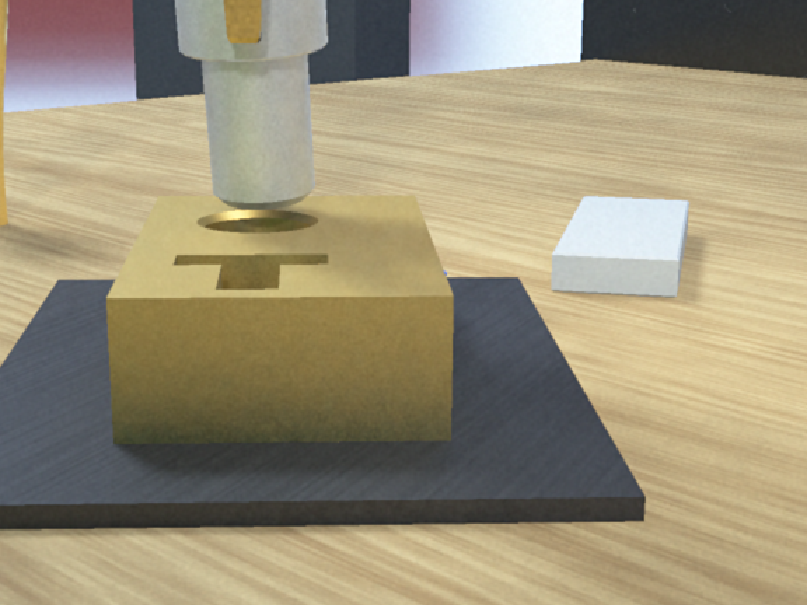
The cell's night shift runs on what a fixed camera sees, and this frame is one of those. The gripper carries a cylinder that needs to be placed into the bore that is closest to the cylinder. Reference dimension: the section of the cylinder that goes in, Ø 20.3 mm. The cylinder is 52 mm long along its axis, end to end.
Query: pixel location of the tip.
(264, 198)

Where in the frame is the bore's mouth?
(257, 221)

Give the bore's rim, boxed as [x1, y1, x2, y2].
[203, 211, 310, 231]

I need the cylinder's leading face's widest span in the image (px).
82 px

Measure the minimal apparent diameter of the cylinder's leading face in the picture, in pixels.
22 px

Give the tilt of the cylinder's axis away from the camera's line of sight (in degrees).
74 degrees

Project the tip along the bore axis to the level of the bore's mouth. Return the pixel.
(264, 213)

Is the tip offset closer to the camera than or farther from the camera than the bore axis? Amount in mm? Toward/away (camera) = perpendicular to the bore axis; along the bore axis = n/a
farther, 8 mm

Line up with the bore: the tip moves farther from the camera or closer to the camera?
closer

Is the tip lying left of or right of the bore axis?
right

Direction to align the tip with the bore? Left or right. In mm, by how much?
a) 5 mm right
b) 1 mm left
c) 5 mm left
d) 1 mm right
b

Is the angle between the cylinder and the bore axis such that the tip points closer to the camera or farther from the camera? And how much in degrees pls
farther, 6 degrees

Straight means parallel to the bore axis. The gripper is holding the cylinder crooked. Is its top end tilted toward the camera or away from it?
toward

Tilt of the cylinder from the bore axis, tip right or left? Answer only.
right

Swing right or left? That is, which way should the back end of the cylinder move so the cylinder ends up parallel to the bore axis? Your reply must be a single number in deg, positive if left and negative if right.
-3
